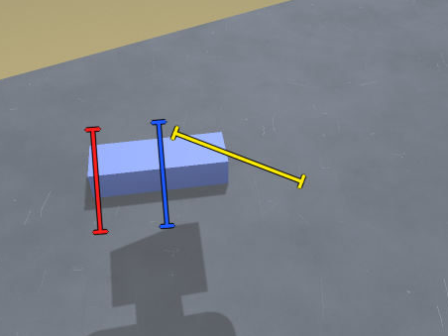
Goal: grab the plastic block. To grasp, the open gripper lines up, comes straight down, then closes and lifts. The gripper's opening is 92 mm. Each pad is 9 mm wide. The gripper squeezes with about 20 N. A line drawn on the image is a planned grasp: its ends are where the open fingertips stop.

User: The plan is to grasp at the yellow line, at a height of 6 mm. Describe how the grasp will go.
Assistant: It slips out as the fingers close.
